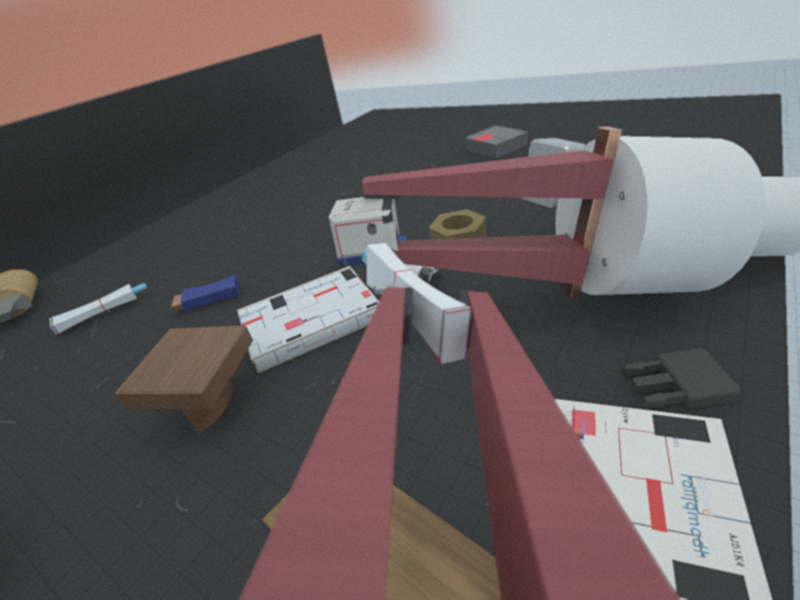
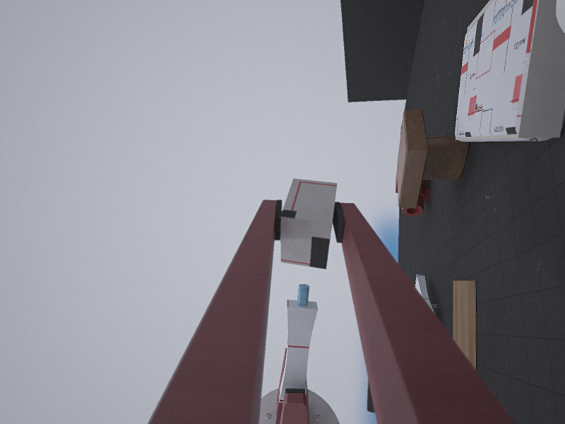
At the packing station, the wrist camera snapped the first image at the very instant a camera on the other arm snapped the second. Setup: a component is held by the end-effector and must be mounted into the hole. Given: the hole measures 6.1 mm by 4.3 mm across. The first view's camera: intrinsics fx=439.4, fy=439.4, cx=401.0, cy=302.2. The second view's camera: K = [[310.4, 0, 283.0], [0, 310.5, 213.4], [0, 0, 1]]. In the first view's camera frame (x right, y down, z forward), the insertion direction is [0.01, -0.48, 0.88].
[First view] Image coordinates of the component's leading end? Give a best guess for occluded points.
(366, 255)
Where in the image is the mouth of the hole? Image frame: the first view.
(371, 229)
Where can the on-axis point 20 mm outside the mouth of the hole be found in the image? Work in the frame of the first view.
(368, 245)
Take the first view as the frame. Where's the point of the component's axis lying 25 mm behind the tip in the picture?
(390, 277)
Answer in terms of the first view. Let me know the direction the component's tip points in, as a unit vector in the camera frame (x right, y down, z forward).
[-0.41, -0.40, 0.82]
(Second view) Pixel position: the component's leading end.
(304, 285)
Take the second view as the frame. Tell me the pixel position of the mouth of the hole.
(301, 252)
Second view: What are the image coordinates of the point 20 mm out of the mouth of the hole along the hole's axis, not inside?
(299, 279)
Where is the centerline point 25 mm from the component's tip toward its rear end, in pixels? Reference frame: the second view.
(299, 328)
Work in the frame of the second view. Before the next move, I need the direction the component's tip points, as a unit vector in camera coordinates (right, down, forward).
[0.07, -0.97, -0.24]
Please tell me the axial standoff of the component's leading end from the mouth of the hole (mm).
25.0
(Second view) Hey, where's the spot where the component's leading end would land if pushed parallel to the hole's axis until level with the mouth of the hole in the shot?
(306, 251)
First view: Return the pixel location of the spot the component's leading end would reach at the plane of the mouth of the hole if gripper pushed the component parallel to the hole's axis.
(371, 234)
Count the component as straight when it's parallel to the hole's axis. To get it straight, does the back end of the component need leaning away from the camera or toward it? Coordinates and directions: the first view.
Away from the camera
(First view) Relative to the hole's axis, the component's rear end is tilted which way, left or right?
Right
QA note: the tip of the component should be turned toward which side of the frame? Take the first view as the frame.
Right
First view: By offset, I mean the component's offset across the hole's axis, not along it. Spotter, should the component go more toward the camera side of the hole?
Yes
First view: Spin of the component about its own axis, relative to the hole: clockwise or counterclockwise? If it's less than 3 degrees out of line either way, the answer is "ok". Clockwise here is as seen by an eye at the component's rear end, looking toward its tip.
Clockwise
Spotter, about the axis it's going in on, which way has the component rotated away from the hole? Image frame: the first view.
Clockwise
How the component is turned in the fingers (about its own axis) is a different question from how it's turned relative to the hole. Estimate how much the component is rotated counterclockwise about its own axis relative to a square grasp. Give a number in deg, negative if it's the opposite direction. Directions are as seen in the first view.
1
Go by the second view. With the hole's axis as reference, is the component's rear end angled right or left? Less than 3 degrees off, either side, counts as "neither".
neither
